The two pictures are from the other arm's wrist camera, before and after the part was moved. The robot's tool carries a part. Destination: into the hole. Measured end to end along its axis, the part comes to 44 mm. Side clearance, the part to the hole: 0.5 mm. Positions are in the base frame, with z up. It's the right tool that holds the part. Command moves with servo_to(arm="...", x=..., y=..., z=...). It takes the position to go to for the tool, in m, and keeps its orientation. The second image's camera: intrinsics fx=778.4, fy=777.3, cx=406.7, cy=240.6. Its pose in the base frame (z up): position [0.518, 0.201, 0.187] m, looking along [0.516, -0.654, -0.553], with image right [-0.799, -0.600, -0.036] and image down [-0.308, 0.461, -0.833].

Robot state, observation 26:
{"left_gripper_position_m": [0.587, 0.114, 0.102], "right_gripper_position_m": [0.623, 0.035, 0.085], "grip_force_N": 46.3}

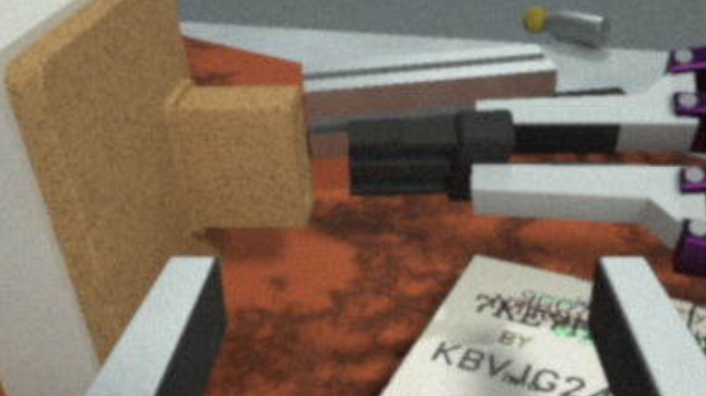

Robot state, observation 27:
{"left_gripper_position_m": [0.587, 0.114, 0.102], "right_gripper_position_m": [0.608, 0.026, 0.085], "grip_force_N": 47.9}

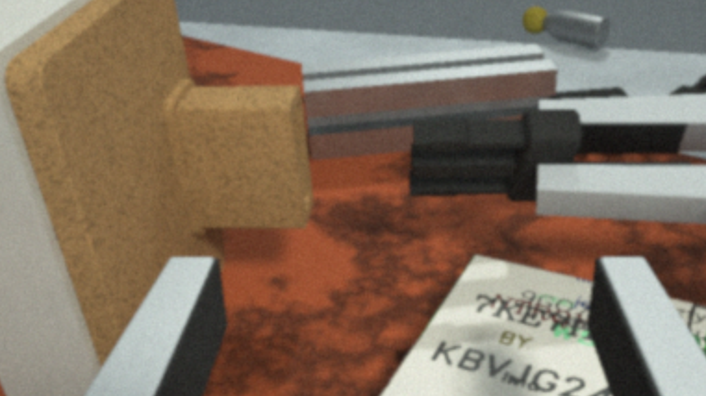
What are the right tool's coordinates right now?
[0.608, 0.026, 0.085]

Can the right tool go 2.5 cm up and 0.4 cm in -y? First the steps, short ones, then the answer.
Now at [0.608, 0.026, 0.085]
Move by [0.000, -0.004, 0.025]
x: 0.608 + 0.000 = 0.608
y: 0.026 - 0.004 = 0.022
z: 0.085 + 0.025 = 0.110
Answer: servo_to(arm="right", x=0.608, y=0.022, z=0.110)
